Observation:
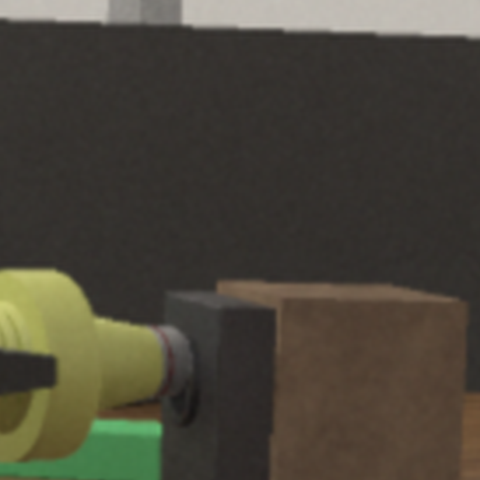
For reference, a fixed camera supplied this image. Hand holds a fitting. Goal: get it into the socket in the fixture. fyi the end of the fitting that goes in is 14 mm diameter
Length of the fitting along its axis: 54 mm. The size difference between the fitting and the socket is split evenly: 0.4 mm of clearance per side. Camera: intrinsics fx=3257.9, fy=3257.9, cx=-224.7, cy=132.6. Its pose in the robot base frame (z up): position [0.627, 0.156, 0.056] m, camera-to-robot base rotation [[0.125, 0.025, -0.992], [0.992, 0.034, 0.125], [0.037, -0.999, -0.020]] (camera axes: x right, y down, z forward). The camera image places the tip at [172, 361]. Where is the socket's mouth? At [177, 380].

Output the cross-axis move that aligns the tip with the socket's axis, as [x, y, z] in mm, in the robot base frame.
[-2.7, -0.1, -4.0]

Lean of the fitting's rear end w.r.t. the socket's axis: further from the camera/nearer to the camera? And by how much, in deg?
15.4 deg nearer

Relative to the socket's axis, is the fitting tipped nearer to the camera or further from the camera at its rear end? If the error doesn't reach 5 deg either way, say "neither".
Nearer

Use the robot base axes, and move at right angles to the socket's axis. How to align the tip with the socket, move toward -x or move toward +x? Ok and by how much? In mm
Unclear from this view: probably between 12 mm -x and 1 mm -x. A closer look or another angle would help.

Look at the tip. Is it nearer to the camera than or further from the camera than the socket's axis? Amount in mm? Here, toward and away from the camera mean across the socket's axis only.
Hard to tell from this view: somewhere between 9 mm nearer and 3 mm further. A closer look or another angle would help.

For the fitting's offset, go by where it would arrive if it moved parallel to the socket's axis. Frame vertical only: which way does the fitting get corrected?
Toward the bottom

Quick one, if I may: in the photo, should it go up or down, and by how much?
Down, 4 mm

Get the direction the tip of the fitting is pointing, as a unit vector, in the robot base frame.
[-0.30, 0.95, 0.02]

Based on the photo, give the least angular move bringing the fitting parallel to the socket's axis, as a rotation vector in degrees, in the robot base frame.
[-1, 0, -16]

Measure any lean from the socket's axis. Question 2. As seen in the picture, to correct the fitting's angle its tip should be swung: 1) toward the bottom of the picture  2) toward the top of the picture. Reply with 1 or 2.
1

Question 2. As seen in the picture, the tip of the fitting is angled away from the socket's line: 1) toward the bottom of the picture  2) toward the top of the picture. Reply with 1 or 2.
2

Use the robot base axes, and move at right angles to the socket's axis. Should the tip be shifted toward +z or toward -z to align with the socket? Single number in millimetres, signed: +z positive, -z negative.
-4
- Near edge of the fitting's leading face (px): [190, 361]
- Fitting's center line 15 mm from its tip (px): [108, 363]
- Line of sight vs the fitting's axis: 58.3 deg
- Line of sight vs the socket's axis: 73.6 deg
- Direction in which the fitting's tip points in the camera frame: [0.91, 0.00, 0.42]
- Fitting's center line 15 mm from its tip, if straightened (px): [100, 360]
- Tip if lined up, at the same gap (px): [168, 380]
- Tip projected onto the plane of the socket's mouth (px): [181, 361]
